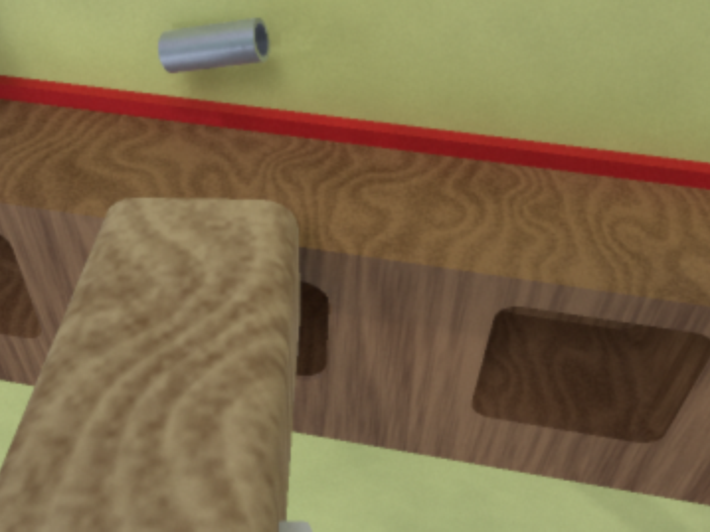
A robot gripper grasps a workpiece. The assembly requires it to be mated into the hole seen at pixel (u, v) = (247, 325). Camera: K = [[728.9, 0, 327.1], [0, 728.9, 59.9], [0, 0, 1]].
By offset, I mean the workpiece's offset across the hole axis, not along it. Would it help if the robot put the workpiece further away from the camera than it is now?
Yes
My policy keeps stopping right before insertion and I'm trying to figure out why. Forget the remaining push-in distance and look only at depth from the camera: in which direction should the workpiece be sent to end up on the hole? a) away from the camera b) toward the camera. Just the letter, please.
a
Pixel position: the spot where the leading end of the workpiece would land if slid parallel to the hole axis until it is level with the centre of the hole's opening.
[217, 239]
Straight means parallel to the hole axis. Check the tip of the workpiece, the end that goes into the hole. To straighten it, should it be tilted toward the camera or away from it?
Toward the camera
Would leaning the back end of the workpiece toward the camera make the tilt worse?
Yes
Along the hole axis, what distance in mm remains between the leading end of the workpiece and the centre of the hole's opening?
8 mm
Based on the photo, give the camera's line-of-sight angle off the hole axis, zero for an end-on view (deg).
58
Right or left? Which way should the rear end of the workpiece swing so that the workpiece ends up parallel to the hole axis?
left
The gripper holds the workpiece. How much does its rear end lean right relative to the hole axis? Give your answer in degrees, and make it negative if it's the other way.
6
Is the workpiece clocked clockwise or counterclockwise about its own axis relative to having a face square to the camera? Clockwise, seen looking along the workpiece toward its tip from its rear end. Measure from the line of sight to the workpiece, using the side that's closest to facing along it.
counterclockwise
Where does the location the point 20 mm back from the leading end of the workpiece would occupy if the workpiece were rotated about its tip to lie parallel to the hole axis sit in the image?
[171, 365]
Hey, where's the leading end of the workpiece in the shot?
[206, 270]
